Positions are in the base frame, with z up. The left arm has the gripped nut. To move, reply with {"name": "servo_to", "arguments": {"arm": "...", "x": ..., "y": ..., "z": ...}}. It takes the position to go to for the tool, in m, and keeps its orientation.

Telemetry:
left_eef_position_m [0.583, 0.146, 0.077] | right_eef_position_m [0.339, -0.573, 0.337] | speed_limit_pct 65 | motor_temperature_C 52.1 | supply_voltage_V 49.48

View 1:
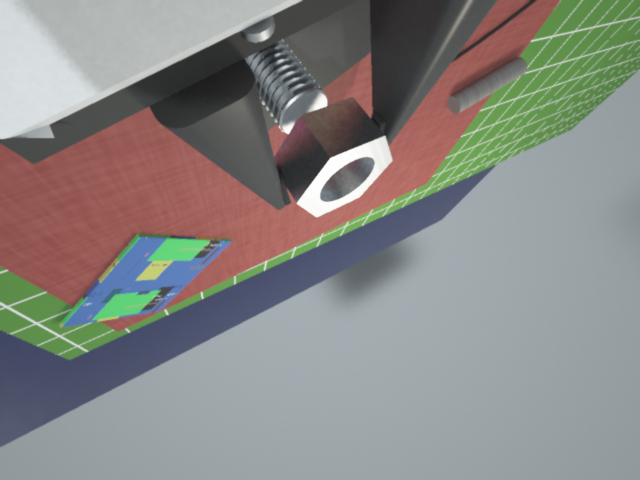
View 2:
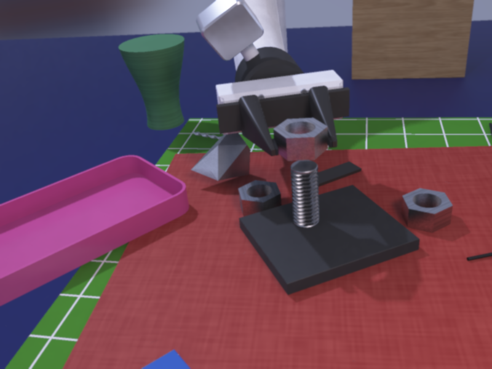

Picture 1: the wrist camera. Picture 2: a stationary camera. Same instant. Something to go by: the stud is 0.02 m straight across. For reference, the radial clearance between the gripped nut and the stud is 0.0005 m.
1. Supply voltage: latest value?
49.48 V
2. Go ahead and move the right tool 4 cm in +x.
{"name": "servo_to", "arguments": {"arm": "right", "x": 0.379, "y": -0.573, "z": 0.337}}
